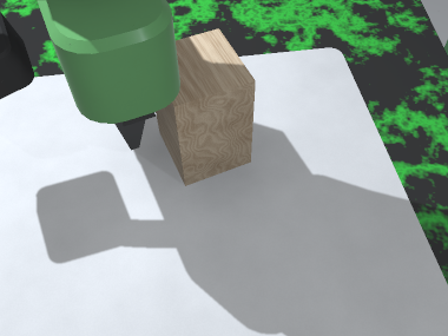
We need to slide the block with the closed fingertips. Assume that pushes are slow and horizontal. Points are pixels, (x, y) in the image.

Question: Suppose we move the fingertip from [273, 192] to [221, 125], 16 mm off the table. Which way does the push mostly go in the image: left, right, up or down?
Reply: up

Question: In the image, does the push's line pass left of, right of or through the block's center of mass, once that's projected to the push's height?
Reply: Right of it

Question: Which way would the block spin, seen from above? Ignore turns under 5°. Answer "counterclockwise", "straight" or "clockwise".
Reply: counterclockwise
